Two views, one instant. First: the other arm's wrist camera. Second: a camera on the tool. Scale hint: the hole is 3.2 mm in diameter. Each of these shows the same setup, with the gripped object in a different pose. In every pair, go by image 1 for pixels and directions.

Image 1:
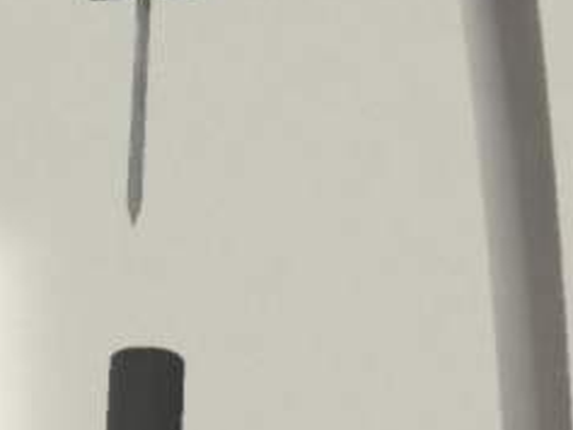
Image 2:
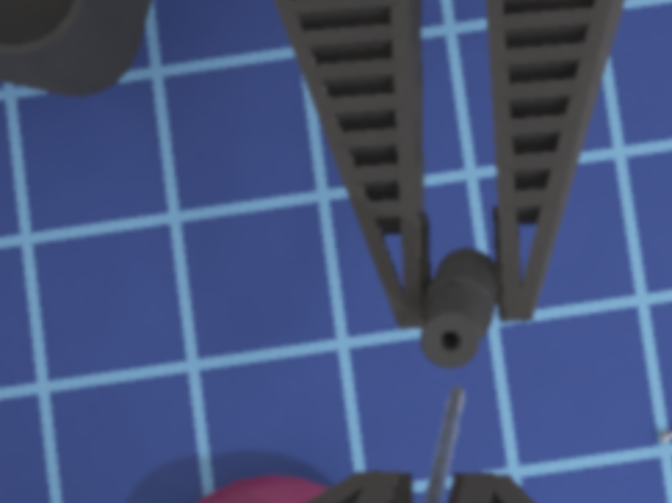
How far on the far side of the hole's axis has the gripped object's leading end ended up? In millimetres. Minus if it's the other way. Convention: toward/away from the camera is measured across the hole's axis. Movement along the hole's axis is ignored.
1.3
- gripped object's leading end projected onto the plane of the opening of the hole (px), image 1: (125, 360)
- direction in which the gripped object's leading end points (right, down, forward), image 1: [-0.02, 0.96, -0.28]

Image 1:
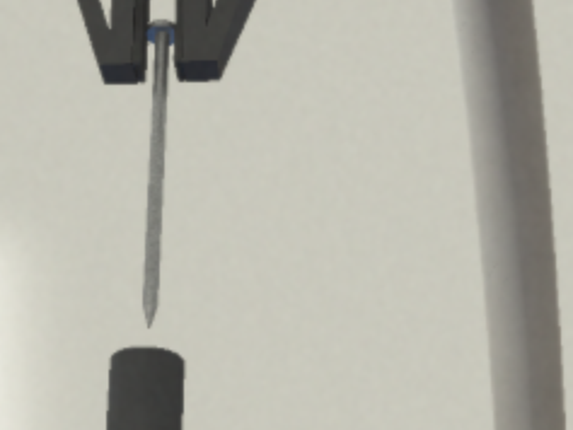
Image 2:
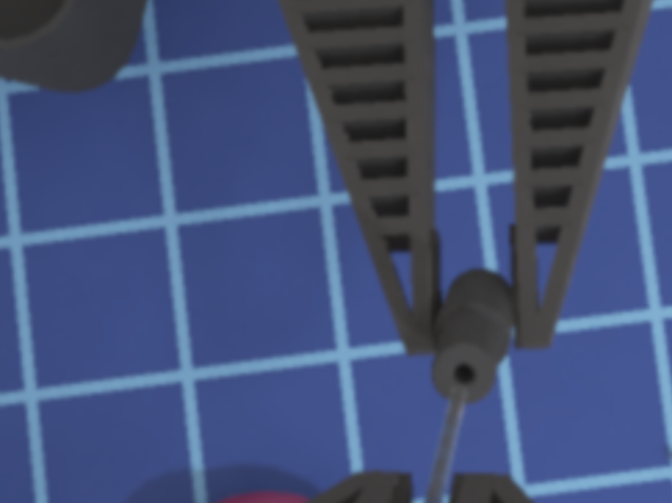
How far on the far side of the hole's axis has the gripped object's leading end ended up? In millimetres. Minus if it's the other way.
0.0
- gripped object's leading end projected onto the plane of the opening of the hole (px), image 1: (147, 358)
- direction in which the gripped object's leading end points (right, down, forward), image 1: [-0.02, 0.96, -0.28]
